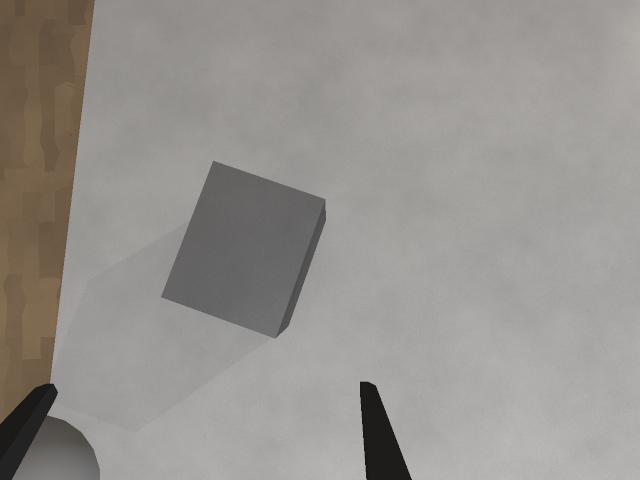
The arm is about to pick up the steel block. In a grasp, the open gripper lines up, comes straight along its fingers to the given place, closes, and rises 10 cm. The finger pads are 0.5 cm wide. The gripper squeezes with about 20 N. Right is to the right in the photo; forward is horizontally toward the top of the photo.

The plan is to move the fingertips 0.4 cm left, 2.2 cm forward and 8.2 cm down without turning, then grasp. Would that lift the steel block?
No.

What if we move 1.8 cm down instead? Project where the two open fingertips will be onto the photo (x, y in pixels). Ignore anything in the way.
(91, 374) and (355, 372)

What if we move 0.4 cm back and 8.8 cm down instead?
(171, 352) and (346, 351)

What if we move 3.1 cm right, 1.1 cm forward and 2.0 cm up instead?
(140, 359) and (504, 356)

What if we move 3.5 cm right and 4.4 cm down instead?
(222, 361) and (447, 359)

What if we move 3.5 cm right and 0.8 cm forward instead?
(187, 357) and (492, 354)
